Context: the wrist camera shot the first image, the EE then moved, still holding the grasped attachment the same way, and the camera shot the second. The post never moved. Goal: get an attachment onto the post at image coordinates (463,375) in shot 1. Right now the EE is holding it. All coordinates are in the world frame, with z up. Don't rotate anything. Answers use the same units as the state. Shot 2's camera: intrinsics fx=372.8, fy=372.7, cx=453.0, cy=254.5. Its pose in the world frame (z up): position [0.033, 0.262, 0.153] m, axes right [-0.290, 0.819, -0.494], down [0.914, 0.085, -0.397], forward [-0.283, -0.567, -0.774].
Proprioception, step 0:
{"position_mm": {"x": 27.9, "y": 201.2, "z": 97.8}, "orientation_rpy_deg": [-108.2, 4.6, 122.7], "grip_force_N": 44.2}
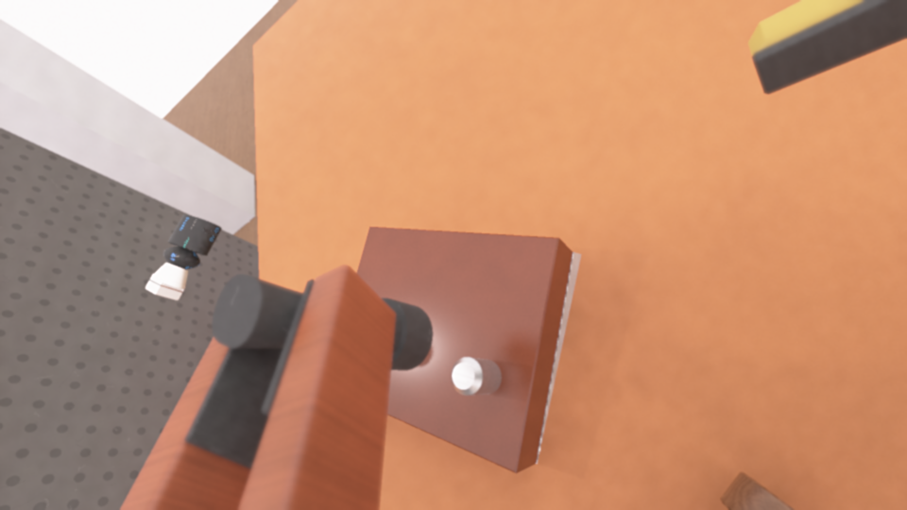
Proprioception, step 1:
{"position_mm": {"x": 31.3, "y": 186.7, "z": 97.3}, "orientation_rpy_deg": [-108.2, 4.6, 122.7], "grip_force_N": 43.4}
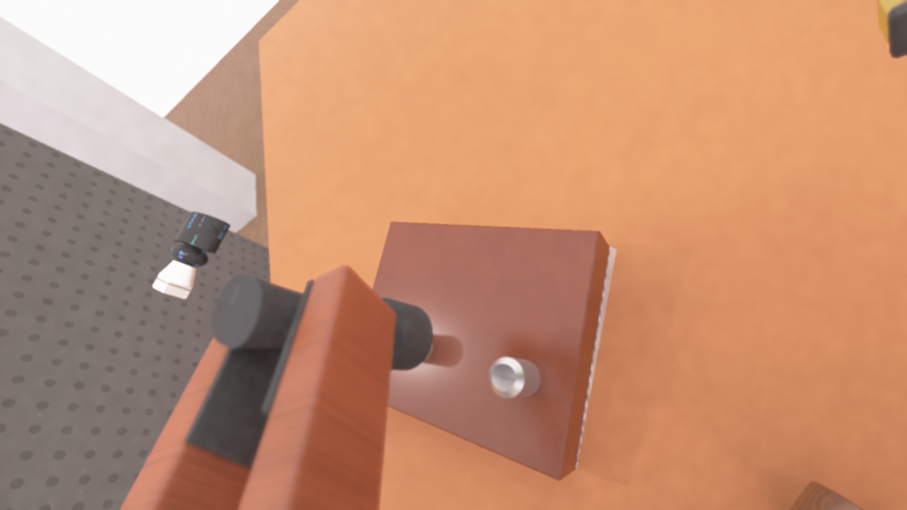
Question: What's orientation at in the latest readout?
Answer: [-108.2, 4.6, 122.7]

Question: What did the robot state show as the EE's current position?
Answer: {"x": 31.3, "y": 186.7, "z": 97.3}

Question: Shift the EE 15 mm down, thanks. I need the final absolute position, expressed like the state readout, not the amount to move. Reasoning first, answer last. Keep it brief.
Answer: Now at {"x": 31.3, "y": 186.7, "z": 97.3}
Move by {"x": 0.0, "y": 0.0, "z": -15.0}
x: 31.3 + 0.0 = 31.3
y: 186.7 + 0.0 = 186.7
z: 97.3 - 15.0 = 82.3
Answer: {"x": 31.3, "y": 186.7, "z": 82.3}
